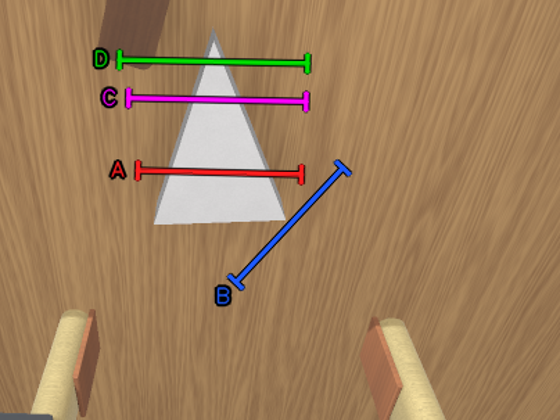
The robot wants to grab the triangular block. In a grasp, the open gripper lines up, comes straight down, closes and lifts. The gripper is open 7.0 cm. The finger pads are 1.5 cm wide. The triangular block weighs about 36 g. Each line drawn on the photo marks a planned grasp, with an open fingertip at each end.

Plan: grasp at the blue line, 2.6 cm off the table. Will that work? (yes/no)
no
